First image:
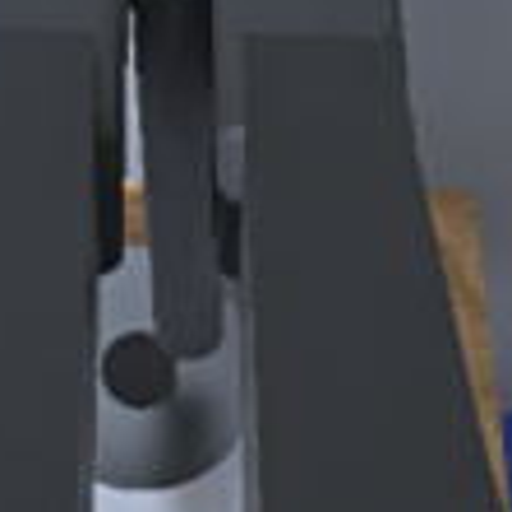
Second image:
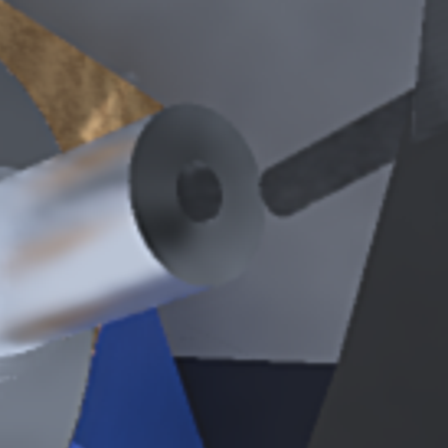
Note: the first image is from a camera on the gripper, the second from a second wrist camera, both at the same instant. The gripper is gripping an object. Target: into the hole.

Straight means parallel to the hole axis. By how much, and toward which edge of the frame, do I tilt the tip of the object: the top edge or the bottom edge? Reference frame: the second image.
6° toward the top edge

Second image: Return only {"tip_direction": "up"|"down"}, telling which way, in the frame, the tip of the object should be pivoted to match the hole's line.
{"tip_direction": "up"}

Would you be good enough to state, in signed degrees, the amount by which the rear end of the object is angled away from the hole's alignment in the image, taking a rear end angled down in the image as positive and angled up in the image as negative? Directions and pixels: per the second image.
-6°

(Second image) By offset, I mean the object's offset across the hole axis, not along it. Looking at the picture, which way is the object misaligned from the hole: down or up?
Down

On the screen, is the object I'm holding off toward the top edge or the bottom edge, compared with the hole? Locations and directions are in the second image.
bottom

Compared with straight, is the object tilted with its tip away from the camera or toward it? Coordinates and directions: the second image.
It's tilted with its tip toward the camera.

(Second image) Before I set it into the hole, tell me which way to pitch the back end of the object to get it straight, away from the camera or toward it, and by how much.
Toward the camera by 2°

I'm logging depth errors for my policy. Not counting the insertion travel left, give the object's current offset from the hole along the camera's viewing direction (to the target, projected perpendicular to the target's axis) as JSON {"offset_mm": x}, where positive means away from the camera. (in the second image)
{"offset_mm": 2}
